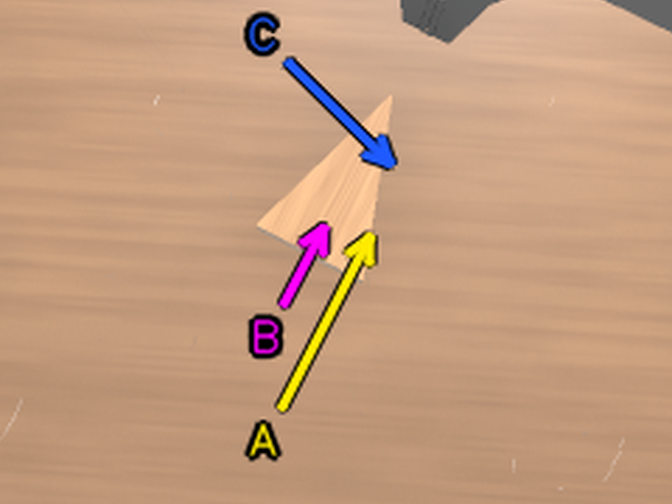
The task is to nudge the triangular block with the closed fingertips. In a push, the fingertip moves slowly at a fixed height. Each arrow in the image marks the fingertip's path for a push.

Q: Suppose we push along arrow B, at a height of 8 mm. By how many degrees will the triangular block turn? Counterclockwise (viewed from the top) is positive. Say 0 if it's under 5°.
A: 0
